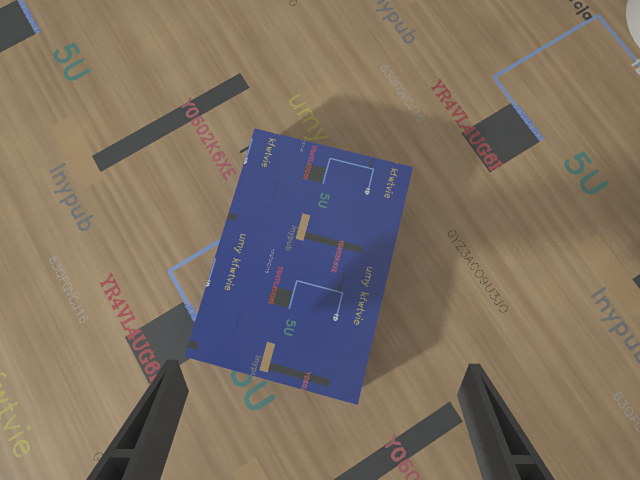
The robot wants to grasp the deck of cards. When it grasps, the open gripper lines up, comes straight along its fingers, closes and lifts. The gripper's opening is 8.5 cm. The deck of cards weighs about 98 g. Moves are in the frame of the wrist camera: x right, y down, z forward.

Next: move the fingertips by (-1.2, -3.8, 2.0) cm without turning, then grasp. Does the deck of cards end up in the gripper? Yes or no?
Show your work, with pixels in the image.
Open fingertips: (170, 249) and (407, 251)
Their height above the table: 3.2 cm
Way in: clear.
Between the pads: nothing. They close 1.1 cm to the side of it.
Answer: No
